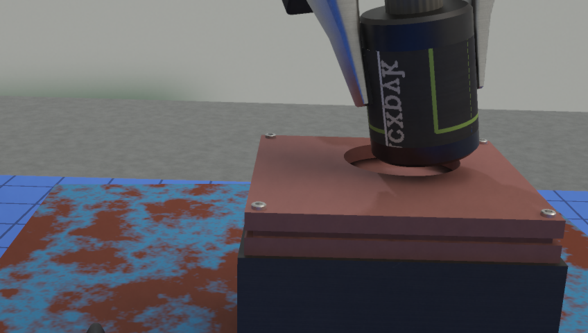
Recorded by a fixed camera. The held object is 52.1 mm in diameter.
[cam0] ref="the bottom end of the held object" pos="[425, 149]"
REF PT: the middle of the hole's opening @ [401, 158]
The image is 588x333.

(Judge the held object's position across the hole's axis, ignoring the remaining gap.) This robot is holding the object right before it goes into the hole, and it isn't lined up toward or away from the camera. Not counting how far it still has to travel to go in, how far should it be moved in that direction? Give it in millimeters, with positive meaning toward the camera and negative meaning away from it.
-16.3 mm
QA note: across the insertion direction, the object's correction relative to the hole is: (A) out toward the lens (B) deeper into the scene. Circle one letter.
B
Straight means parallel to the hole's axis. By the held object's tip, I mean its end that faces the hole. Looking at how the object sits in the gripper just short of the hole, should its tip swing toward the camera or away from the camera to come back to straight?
Its tip should swing 5° toward the camera.
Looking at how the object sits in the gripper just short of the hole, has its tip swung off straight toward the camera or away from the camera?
Its tip has swung 5° away from the camera.
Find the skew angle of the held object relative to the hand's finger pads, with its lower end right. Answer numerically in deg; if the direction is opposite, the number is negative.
+4
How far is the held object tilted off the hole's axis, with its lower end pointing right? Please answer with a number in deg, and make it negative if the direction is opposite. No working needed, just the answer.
+8
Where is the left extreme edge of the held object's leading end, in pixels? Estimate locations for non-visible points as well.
[376, 152]
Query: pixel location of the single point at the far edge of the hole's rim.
[403, 144]
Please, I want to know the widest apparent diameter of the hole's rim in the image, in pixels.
117 px
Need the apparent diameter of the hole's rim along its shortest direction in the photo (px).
31 px
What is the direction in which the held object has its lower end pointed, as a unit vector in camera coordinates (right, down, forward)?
[0.13, 0.93, 0.35]
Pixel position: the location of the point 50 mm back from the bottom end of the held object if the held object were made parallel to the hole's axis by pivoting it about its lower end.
[433, 46]
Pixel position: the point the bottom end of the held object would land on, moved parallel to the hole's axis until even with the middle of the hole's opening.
[423, 169]
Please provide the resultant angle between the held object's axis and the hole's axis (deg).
10°
